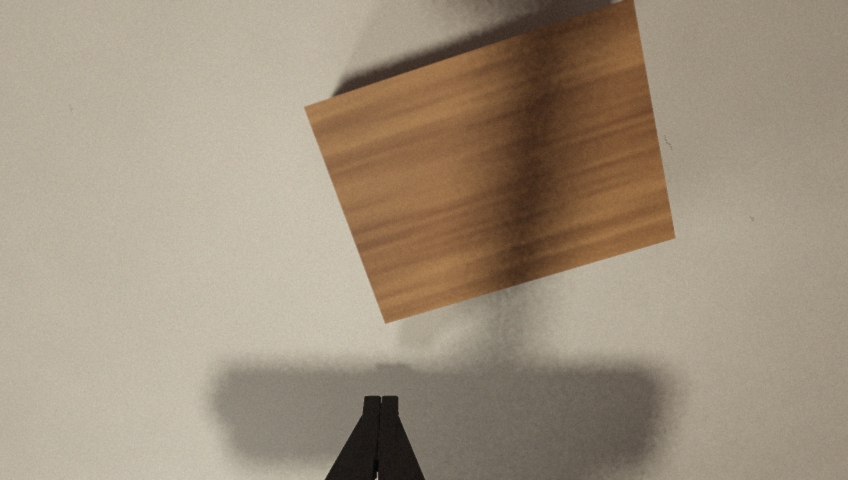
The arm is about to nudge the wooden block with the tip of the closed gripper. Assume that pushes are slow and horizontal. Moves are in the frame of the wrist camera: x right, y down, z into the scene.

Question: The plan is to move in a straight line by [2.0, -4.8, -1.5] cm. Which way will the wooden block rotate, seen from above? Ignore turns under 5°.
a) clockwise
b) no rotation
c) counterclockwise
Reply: a
